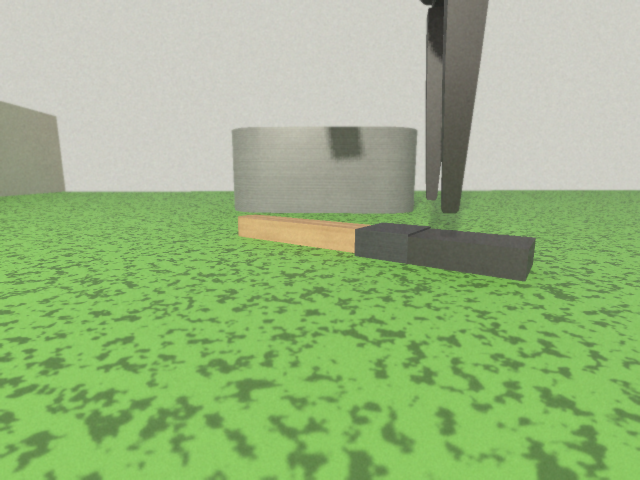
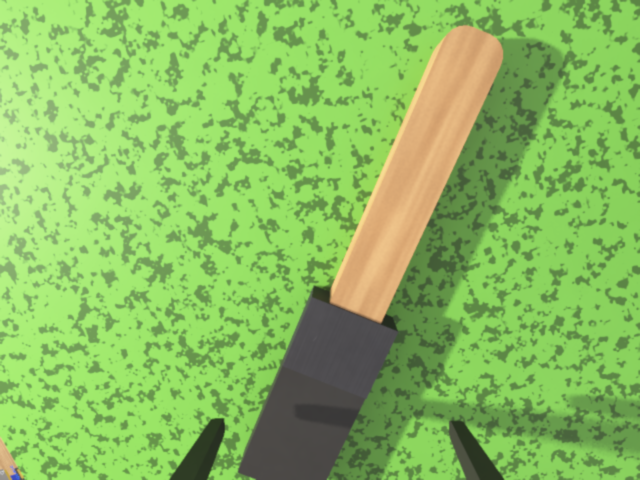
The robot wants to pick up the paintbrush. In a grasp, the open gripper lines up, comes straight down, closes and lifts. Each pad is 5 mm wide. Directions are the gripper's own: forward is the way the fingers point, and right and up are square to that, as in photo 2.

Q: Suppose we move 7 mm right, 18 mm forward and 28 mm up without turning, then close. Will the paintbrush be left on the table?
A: No
